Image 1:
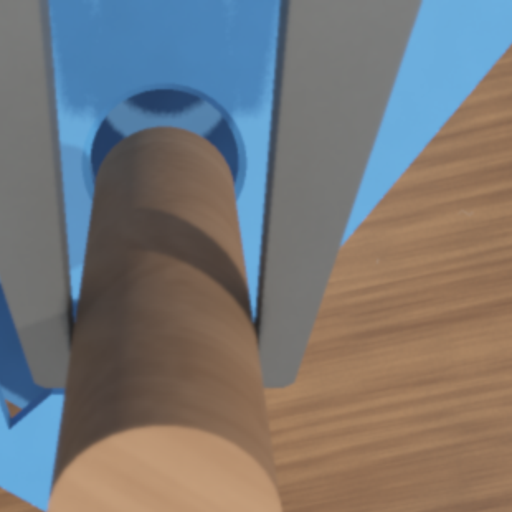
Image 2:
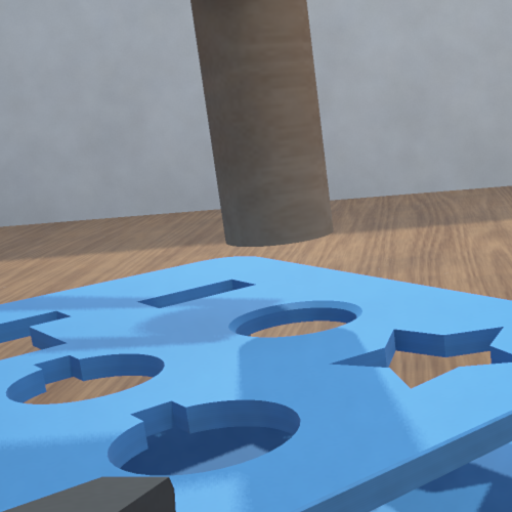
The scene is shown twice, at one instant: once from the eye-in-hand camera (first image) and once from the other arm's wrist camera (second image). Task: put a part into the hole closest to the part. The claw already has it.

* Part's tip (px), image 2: [280, 236]
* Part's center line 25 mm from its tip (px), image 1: [164, 251]

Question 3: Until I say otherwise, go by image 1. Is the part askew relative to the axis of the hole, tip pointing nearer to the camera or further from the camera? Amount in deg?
0.4° further
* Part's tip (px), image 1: [164, 195]
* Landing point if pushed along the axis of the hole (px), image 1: [164, 158]
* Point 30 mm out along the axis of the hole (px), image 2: [280, 191]
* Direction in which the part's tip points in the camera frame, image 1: [0.00, -0.53, 0.85]

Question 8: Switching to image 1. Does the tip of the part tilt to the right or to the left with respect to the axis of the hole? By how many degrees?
0.0°

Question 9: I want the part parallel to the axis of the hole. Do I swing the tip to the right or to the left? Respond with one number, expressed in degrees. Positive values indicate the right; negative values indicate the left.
0.0
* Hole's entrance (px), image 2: [296, 317]

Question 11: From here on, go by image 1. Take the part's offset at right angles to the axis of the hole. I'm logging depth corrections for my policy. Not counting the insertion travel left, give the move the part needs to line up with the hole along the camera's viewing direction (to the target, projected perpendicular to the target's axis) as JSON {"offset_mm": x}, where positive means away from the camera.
{"offset_mm": 1.5}

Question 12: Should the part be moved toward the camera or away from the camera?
away from the camera
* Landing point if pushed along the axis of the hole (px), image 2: [290, 317]
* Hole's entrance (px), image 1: [164, 166]
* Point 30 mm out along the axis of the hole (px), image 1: [164, 226]
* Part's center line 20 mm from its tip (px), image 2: [268, 149]
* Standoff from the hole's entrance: 19.6 mm
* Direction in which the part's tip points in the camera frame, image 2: [0.08, 0.97, 0.24]
